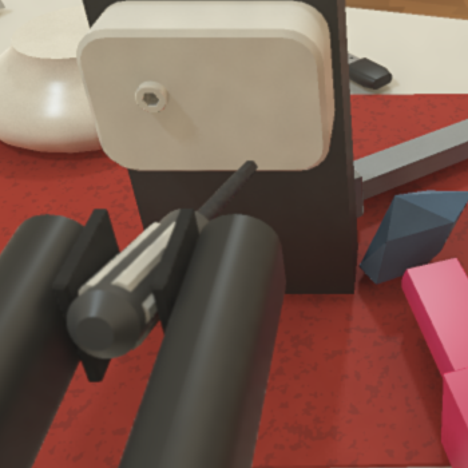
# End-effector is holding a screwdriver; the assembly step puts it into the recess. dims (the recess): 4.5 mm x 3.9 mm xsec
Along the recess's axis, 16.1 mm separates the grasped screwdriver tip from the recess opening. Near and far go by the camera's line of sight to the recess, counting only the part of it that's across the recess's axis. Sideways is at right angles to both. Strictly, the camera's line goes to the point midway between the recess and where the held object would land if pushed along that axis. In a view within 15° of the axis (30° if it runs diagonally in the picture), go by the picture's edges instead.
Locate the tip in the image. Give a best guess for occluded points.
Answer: (251,166)
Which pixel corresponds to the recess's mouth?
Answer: (150,99)
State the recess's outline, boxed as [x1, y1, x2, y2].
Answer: [142, 93, 158, 105]
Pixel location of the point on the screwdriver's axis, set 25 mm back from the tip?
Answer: (223,196)
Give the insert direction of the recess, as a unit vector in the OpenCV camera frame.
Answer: [0.00, -0.57, 0.82]
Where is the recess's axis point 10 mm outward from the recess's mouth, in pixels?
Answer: (139,119)
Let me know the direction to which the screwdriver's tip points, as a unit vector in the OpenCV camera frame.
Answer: [0.04, -0.24, 0.97]
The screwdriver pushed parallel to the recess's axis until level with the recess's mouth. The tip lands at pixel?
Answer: (261,132)
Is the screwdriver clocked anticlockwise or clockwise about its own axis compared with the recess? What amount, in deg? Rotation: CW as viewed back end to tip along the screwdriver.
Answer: Can't tell exactly from this view: somewhere between 17° clockwise and 11° anticlockwise. A closer look or another angle would help.
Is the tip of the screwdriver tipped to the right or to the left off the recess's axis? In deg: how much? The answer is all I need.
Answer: 11° right
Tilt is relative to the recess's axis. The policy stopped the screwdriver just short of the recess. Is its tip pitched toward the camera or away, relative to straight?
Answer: Its tip is pitched away from the camera.
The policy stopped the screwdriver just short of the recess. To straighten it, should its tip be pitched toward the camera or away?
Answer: Its tip should be pitched toward the camera.
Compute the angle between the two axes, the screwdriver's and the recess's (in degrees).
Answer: 21
